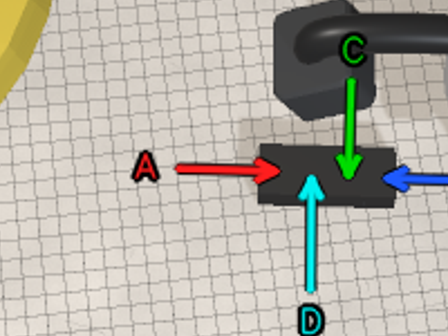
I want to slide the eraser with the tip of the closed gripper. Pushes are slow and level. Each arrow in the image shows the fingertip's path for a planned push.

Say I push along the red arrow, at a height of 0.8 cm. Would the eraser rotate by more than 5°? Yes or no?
No

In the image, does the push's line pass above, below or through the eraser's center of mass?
Through it

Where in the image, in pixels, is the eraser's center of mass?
(326, 176)

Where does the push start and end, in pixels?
From (179, 168) to (275, 171)
